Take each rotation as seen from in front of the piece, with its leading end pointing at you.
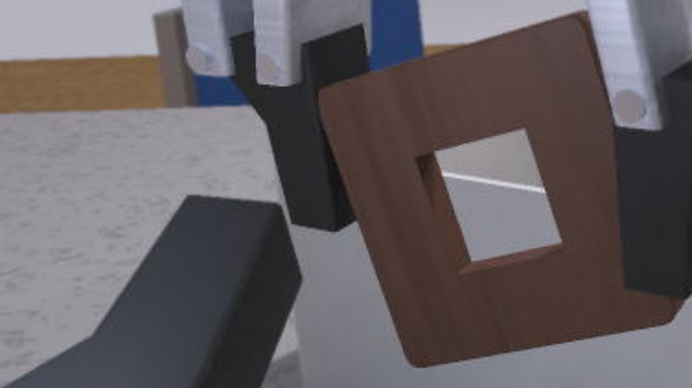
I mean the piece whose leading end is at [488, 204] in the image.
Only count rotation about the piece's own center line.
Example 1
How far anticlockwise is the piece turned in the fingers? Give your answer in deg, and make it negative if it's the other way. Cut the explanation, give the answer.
17
